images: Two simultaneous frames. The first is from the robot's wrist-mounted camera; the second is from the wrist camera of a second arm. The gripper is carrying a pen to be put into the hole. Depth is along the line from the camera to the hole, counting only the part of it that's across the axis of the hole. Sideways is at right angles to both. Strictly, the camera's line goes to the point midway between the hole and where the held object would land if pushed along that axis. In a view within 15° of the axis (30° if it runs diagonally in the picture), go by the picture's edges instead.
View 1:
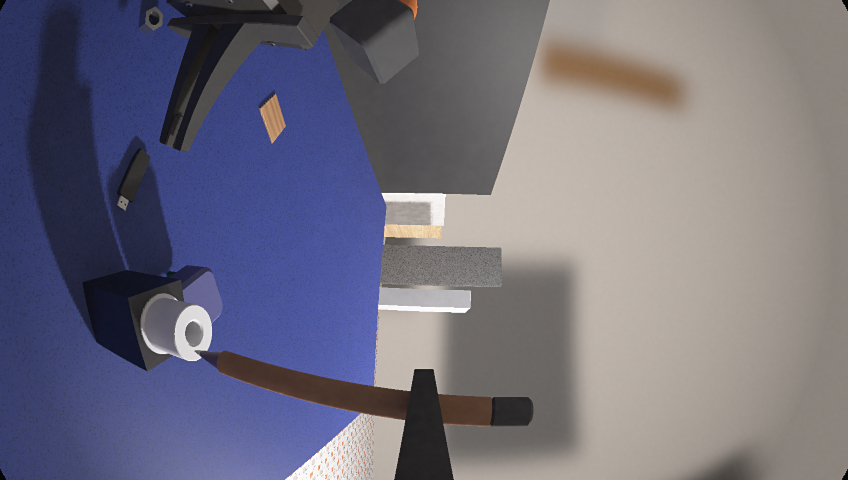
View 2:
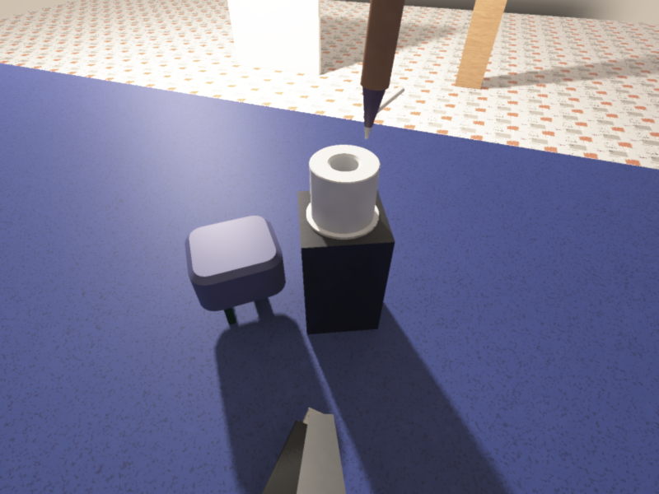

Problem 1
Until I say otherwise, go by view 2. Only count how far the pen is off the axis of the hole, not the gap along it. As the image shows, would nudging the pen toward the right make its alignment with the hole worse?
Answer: Yes
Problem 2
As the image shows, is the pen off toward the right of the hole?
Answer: Yes
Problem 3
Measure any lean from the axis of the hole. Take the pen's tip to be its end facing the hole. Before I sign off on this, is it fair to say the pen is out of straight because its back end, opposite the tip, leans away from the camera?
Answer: Yes
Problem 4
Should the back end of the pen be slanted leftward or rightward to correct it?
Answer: It should be slanted leftward.
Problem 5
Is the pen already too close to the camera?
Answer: No
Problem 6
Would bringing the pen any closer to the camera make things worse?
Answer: No
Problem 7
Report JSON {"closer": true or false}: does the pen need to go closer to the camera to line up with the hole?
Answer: {"closer": true}
